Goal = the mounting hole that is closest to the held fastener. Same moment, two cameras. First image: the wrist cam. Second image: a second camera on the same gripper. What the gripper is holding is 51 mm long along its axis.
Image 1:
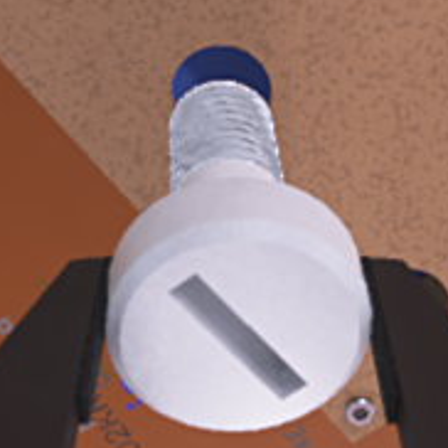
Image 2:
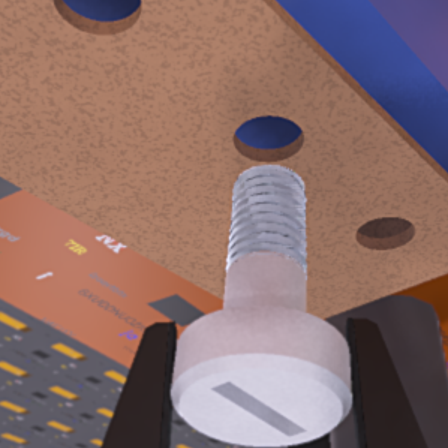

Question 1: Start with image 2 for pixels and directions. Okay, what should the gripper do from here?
Swing the held fastener's back end 3 degrees right and 7 degrees farther from the camera, pivoting on its tip. Then slide it straight in.
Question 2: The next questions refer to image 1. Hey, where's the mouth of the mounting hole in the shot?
(221, 93)
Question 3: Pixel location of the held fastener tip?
(220, 125)
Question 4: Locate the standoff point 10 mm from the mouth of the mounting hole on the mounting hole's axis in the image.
(220, 116)
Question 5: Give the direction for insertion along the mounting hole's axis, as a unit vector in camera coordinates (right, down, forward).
[0.00, -0.41, 0.91]
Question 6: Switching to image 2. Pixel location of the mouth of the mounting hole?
(268, 139)
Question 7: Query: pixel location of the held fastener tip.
(269, 188)
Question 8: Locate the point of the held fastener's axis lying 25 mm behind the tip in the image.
(265, 282)
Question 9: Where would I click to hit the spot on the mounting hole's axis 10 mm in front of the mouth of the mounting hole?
(269, 174)
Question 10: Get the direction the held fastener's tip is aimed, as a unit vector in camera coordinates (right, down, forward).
[0.03, -0.70, 0.72]
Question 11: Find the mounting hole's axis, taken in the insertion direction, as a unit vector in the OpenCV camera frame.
[-0.02, -0.78, 0.63]
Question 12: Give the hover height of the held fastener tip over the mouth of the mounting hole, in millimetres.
14
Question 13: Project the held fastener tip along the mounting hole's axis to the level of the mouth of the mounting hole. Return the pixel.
(268, 139)
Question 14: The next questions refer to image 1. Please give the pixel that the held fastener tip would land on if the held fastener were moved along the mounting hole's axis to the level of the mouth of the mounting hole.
(221, 93)
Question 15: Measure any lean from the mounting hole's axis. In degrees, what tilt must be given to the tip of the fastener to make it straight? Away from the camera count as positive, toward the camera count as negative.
+7°
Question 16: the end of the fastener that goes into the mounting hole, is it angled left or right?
left
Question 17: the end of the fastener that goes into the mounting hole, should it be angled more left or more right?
right
